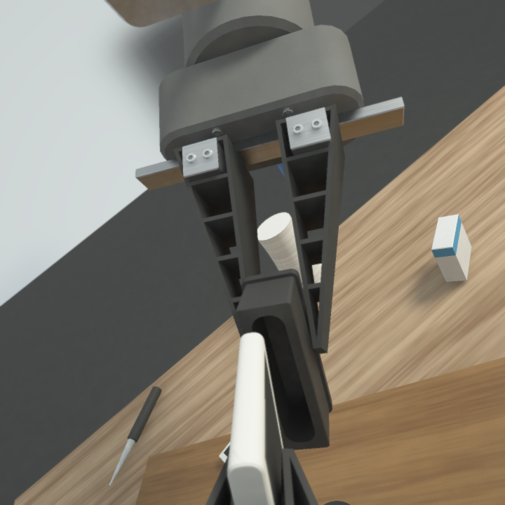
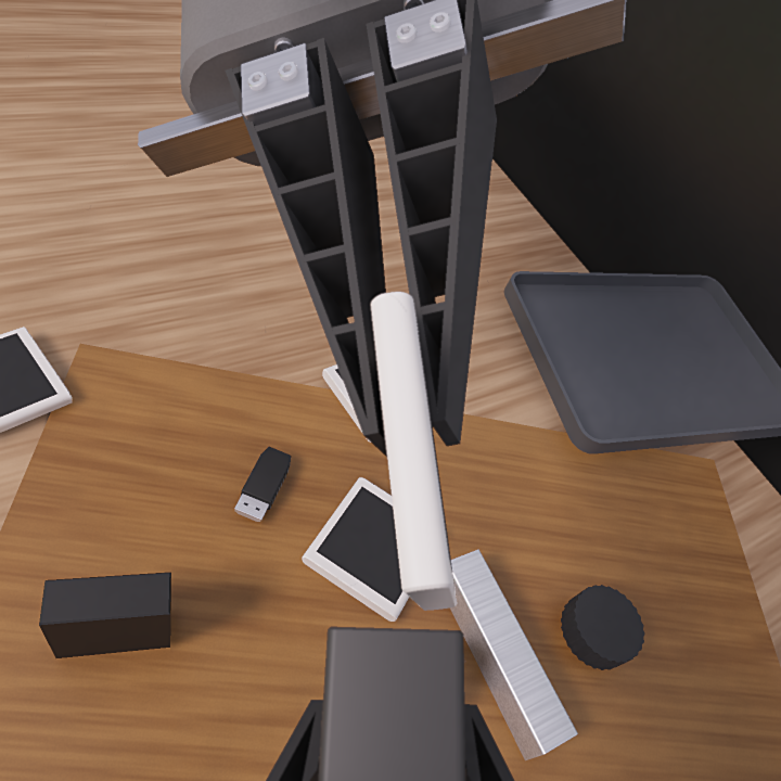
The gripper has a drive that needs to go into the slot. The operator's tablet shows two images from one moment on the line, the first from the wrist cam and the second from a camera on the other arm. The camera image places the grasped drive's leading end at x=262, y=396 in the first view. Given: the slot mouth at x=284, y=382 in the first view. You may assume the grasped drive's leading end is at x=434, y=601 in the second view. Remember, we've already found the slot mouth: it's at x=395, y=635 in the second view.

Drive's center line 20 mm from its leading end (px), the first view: x=262, y=439
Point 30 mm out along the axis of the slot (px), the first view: x=276, y=448
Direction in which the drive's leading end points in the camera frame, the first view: [0.02, -0.34, 0.94]
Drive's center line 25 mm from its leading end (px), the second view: x=418, y=476
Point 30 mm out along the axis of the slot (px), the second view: x=398, y=482
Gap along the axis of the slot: 6.5 mm
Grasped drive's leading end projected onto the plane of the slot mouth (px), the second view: x=434, y=636
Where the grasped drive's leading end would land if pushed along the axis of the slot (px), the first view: x=265, y=384
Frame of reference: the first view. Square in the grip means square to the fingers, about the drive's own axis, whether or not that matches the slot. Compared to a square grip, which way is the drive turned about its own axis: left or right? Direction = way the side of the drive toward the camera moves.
Left
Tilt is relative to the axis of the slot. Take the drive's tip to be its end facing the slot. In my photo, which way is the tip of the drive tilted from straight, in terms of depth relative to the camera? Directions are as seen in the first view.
Away from the camera
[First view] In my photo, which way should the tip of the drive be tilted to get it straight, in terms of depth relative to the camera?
Toward the camera
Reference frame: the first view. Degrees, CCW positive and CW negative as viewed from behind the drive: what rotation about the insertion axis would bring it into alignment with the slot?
6°
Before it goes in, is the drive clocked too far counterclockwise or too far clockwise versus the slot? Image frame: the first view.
clockwise
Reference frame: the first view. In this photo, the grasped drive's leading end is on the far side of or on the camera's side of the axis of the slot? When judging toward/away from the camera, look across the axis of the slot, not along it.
Far side
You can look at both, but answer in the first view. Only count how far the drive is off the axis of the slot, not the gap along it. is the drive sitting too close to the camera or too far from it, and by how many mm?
too far from the camera, 2.5 mm
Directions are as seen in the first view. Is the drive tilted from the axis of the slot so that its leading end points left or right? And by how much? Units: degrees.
7 deg left
